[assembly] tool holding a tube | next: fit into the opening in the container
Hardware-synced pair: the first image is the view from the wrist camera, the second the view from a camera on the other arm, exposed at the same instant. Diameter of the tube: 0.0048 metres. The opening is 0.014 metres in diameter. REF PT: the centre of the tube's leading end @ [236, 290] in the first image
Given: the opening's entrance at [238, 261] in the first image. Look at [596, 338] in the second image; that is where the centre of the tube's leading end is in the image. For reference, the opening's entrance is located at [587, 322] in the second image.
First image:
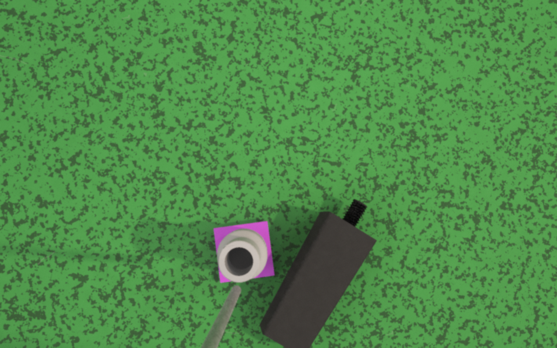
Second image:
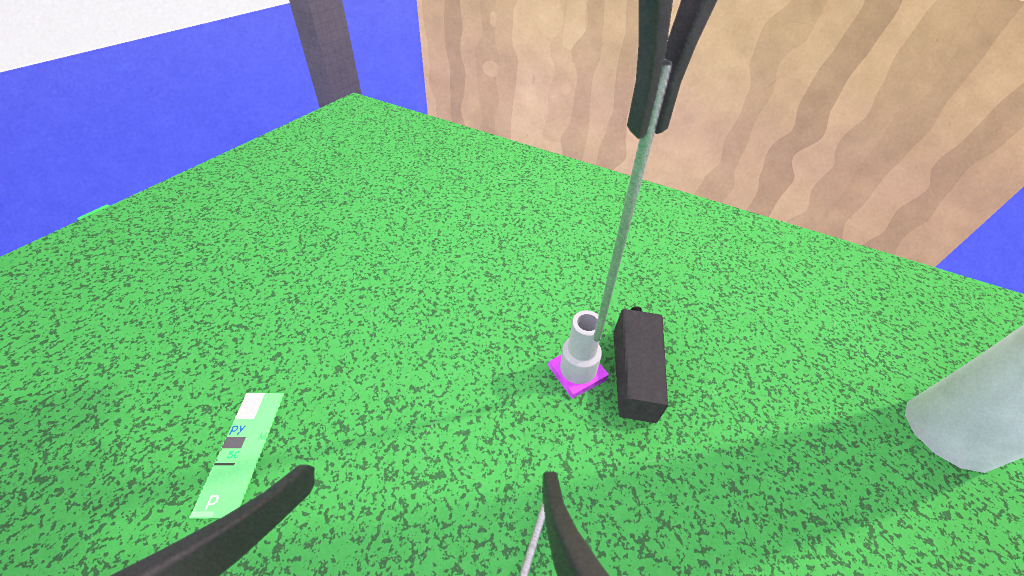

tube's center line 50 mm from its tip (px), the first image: [224, 315]
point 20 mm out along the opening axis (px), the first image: [236, 266]
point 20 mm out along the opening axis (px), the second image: [591, 303]
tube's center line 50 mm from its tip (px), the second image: [608, 290]
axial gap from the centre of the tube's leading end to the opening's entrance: 0 mm
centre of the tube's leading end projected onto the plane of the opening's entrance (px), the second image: [596, 338]
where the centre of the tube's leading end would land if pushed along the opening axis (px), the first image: [236, 290]

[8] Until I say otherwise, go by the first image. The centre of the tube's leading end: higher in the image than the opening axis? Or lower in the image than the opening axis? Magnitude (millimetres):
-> lower, 14 mm

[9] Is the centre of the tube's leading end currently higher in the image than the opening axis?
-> no

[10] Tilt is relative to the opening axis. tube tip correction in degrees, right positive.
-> -2.2

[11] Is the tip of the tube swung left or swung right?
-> It's swung right.

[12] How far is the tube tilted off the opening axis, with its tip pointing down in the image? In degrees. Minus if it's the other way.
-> -2.7
